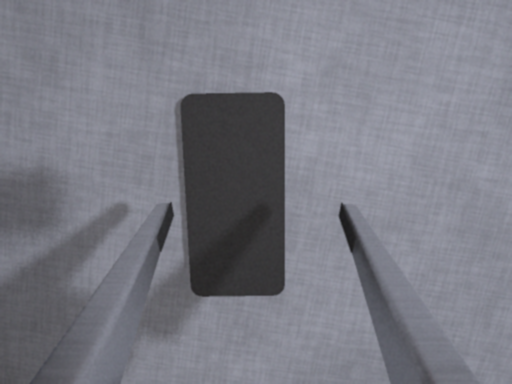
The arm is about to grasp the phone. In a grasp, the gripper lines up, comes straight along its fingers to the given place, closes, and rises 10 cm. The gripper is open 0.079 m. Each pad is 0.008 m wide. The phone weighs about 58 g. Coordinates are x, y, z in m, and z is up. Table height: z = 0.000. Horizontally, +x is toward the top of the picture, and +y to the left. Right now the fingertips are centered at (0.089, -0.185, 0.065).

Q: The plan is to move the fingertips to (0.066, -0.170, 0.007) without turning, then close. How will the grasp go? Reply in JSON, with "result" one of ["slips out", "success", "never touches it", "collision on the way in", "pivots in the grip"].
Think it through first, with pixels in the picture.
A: Open fingertips: (176, 222) and (294, 223)
Their height above the table: 0.007 m
Way in: clear.
The fingers overlap it by 0.003 m from their tips.
Width at the pads: 0.065 m
Once gripped, the pads press on it head-on.
Weight: about 58 g
Center of mass: (235, 199)
The pads can hold that.
Answer: {"result": "success"}

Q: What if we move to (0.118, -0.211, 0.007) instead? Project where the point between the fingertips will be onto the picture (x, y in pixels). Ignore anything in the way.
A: (297, 145)

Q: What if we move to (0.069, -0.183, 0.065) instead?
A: (253, 249)
